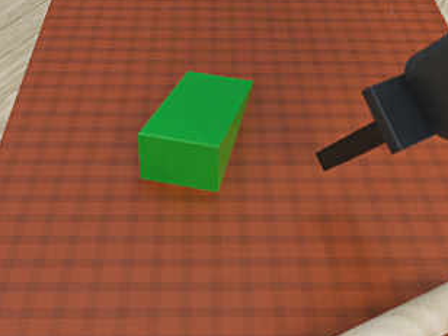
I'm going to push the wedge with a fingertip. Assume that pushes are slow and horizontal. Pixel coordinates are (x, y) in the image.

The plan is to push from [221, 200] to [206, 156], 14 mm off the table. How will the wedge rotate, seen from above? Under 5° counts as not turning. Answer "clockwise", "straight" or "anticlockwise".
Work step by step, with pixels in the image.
In the image, it goes mostly up.
The center of mass is at [195, 128]. Projected to the push's height, it's at [195, 121].
The push's line passes through the center of mass.
Pushing up, through the center of mass, slides it with almost no turn.
Answer: straight
